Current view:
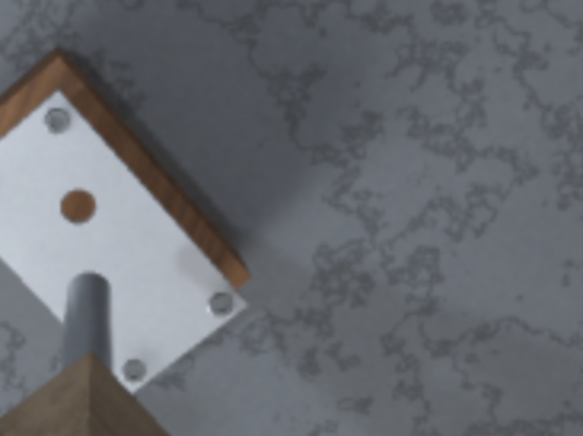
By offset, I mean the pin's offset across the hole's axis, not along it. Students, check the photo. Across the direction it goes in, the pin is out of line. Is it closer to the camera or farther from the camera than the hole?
Closer
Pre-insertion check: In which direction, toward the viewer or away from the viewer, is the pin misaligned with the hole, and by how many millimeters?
Toward the viewer, 3 mm
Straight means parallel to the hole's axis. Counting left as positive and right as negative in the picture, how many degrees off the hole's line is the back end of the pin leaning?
4°
